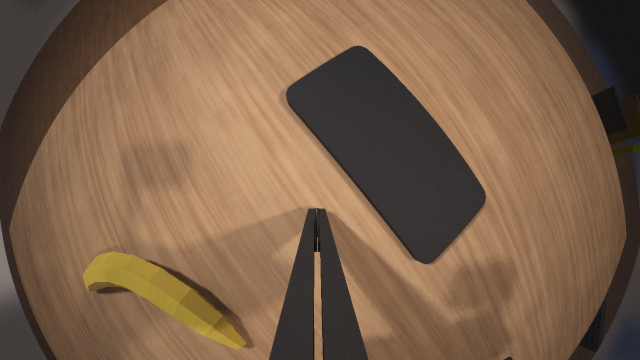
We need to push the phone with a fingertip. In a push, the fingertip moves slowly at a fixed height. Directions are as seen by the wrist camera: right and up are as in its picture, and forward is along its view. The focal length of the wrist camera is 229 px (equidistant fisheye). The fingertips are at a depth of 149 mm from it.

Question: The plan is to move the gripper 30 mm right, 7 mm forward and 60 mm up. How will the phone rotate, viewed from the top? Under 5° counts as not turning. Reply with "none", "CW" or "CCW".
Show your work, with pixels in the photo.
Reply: The push goes from (316, 212) to (359, 124).
In the photo, it goes mostly up.
The center of mass is at (394, 146).
The push's line passes left of the center of mass.
Pushing up, left of the center of mass, turns it clockwise.
Answer: CW

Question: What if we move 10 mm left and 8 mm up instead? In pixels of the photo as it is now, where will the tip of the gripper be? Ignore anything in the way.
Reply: (302, 200)
